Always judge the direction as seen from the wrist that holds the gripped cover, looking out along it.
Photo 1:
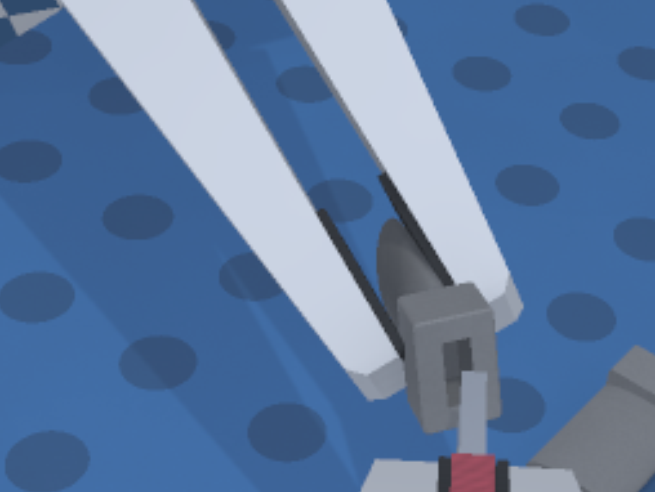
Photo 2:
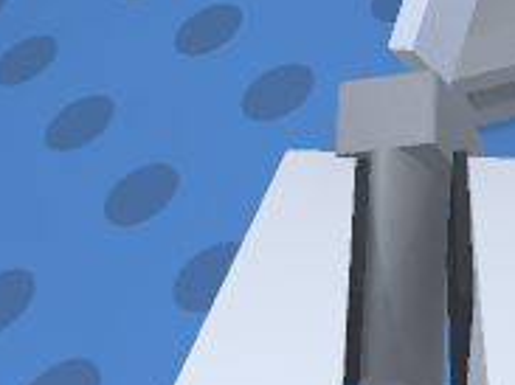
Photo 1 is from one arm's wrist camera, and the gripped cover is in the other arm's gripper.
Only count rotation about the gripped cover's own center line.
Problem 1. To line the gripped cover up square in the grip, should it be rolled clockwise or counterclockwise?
clockwise

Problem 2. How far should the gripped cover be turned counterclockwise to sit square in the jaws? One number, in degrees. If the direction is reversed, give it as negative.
-21
